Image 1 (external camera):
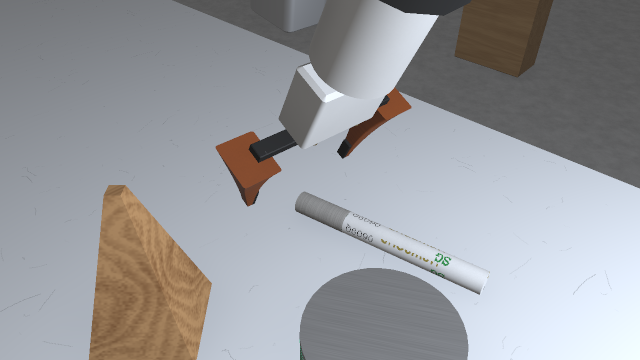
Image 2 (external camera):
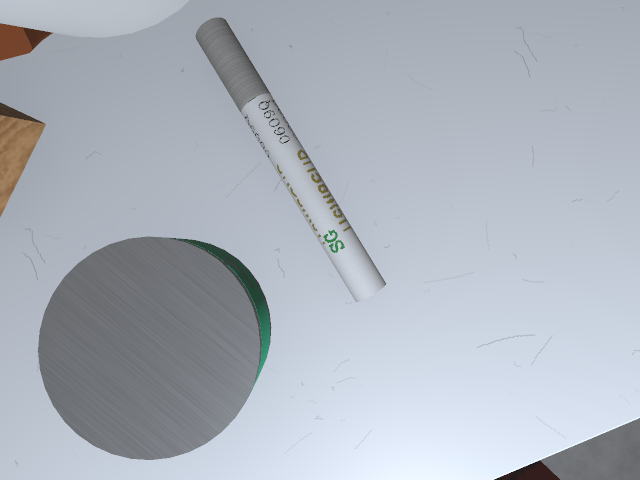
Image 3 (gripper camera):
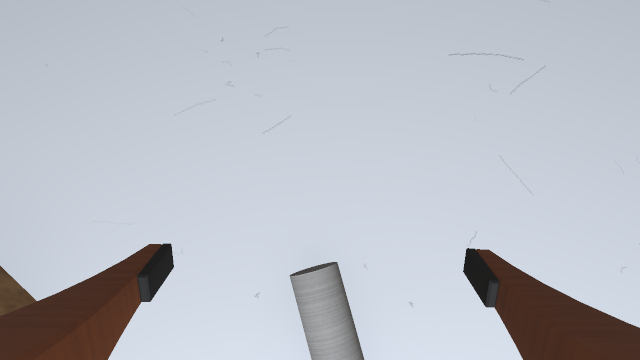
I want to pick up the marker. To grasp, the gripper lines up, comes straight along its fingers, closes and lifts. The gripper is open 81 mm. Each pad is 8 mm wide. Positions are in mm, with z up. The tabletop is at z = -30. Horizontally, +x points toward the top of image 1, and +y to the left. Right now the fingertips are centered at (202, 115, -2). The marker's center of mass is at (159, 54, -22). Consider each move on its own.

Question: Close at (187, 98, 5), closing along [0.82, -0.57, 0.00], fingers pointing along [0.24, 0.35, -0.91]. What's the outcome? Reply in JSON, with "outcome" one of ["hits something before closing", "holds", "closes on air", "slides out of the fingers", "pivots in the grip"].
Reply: {"outcome": "closes on air"}

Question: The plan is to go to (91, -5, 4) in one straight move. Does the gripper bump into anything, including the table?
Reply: Yes.

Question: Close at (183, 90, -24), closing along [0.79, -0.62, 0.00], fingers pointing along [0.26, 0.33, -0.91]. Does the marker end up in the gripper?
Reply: Yes.

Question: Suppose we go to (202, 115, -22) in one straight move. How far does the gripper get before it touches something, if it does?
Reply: All the way

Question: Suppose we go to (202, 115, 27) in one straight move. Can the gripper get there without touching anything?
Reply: Yes.
